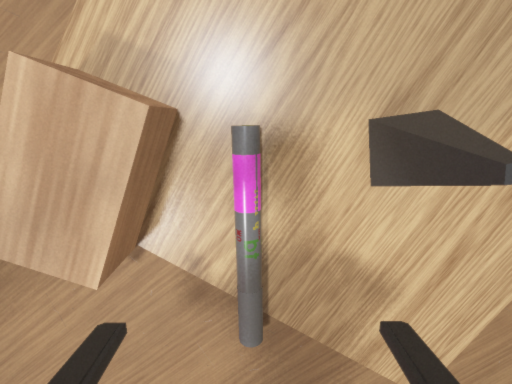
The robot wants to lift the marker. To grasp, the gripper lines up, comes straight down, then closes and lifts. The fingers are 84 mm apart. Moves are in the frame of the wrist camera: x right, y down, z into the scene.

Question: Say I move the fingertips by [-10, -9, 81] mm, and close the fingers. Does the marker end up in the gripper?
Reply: Yes

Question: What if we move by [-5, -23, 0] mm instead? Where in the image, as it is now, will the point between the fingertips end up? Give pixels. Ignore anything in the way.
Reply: [237, 258]

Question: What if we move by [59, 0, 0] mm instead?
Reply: [430, 326]

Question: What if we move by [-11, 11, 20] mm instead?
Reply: [227, 329]
